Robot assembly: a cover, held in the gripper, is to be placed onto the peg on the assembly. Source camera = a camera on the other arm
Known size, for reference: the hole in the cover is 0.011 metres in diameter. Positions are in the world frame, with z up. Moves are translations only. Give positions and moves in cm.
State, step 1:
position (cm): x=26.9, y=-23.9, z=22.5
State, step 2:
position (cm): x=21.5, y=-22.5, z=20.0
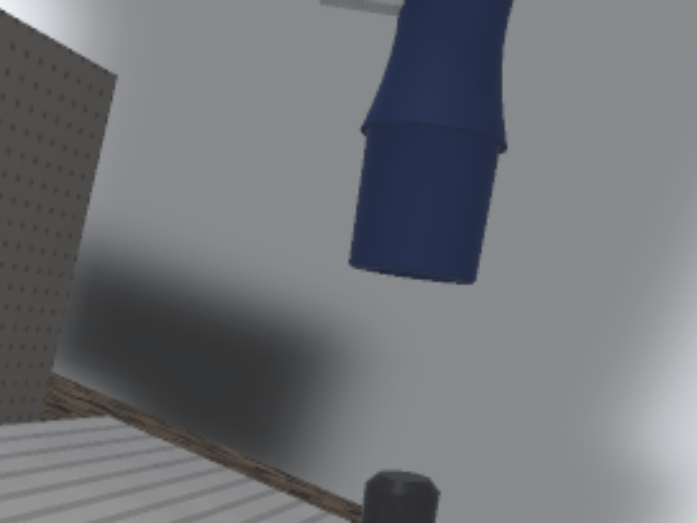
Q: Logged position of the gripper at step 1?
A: x=26.9, y=-23.9, z=22.5
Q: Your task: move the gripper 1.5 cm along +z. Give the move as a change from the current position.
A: x=0.0, y=0.0, z=1.5
